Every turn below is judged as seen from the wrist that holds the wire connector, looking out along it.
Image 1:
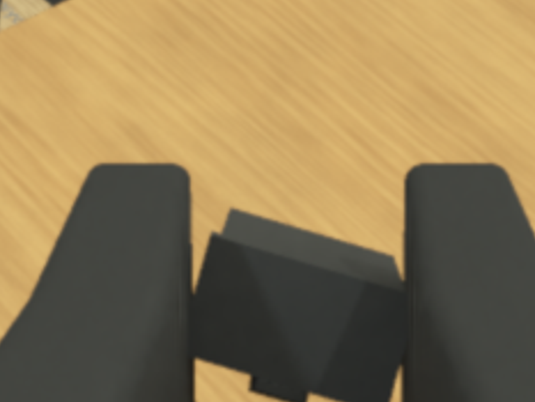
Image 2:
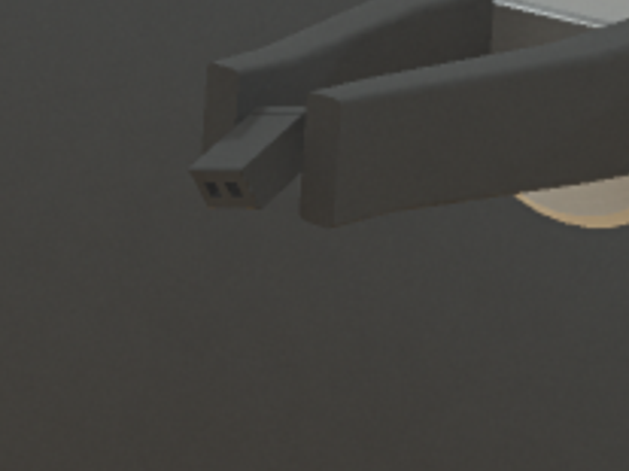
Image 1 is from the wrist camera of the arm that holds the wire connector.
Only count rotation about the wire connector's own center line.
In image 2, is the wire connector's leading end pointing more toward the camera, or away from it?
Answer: Toward

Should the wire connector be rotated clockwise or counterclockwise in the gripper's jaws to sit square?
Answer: Counterclockwise
